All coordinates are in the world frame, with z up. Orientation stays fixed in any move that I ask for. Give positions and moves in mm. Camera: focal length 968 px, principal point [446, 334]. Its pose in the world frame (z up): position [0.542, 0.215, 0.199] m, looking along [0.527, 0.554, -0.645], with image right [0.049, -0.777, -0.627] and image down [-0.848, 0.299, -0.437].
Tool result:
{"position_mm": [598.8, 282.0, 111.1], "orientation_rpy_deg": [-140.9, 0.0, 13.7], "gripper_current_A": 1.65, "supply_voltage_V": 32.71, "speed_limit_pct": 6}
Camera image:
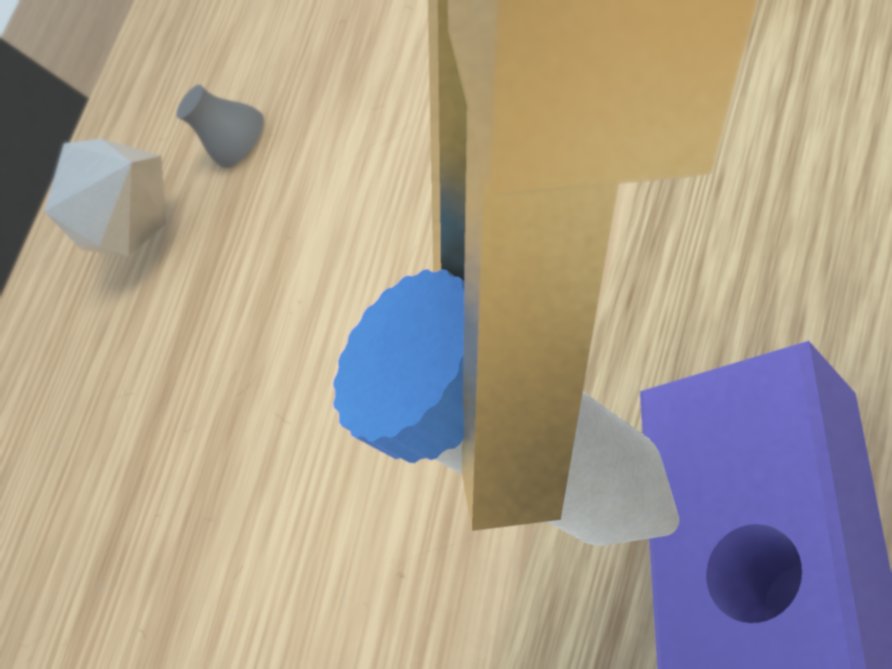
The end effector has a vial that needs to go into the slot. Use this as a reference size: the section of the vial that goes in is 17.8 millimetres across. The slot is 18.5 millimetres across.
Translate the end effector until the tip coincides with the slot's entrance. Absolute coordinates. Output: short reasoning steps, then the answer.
Now at [598.8, 282.0, 111.1]
Move by [3.9, 3.3, -40.0]
x: 598.8 + 3.9 = 602.7
y: 282.0 + 3.3 = 285.3
z: 111.1 - 40.0 = 71.1
Answer: [602.7, 285.3, 71.1]
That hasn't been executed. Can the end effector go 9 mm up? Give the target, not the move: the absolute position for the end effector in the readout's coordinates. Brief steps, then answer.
Now at [598.8, 282.0, 111.1]
Move by [0.0, 0.0, 9.0]
x: 598.8 + 0.0 = 598.8
y: 282.0 + 0.0 = 282.0
z: 111.1 + 9.0 = 120.1
Answer: [598.8, 282.0, 120.1]
